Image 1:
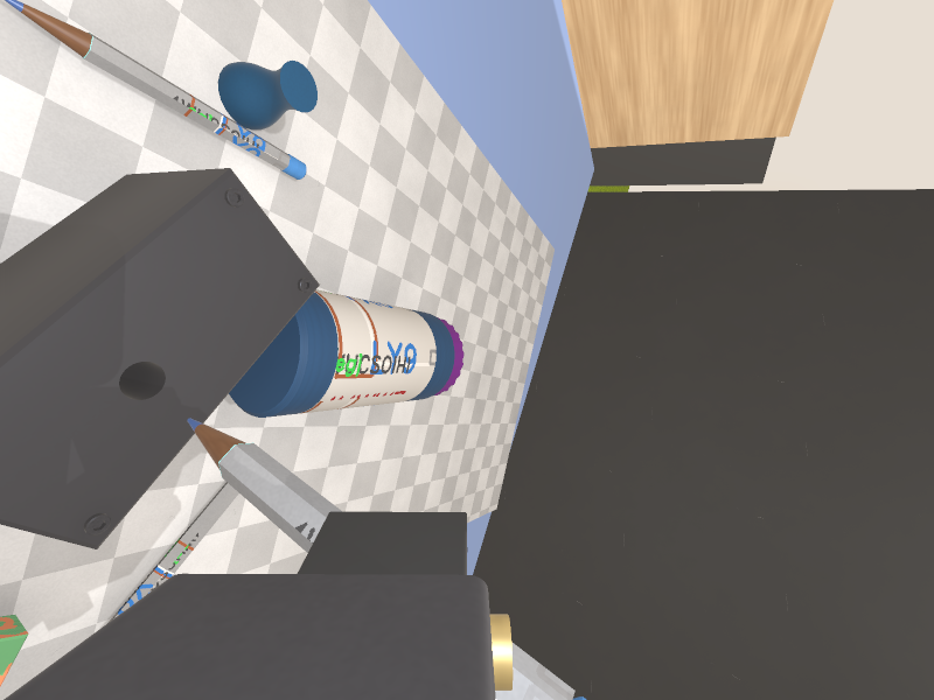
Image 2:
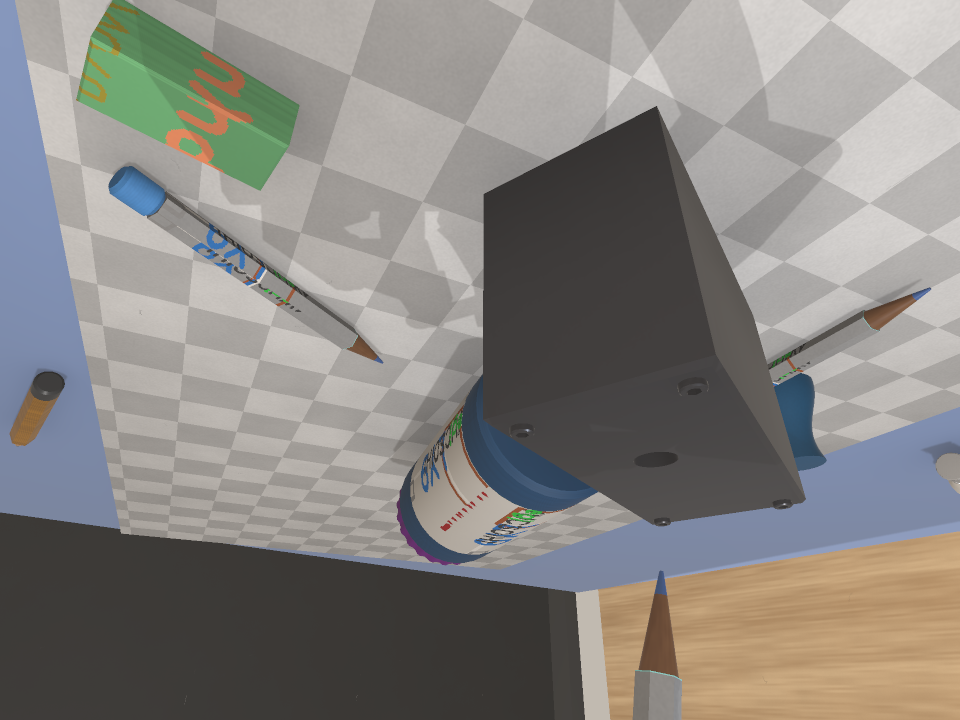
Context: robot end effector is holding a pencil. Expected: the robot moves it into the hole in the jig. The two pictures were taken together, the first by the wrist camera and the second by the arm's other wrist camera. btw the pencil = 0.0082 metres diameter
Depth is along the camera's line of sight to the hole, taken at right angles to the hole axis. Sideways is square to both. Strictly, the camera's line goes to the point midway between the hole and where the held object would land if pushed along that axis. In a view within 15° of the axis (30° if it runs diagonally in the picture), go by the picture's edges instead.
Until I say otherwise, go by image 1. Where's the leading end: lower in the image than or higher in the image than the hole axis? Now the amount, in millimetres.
Lower, 3.5 mm
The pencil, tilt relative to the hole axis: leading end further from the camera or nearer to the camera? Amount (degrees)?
Nearer, 7°
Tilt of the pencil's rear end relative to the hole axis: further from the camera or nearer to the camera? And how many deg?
Further, 7°
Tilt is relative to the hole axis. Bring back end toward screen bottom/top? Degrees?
Toward screen top, 9°
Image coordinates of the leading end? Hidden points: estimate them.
(189, 419)
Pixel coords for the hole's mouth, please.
(143, 380)
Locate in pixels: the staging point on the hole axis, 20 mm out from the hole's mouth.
(186, 399)
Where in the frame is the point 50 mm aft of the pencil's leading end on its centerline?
(349, 551)
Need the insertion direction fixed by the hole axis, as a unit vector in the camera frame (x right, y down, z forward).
[-0.86, -0.18, 0.48]
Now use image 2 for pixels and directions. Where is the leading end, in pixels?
(661, 571)
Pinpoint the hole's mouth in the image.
(655, 459)
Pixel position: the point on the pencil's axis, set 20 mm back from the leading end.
(658, 685)
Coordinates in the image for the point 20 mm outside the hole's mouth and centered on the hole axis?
(670, 553)
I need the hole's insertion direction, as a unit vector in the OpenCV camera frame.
[0.00, -0.86, 0.50]
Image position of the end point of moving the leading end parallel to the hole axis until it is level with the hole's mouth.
(644, 456)
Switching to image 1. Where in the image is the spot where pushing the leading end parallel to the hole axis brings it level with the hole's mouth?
(137, 394)
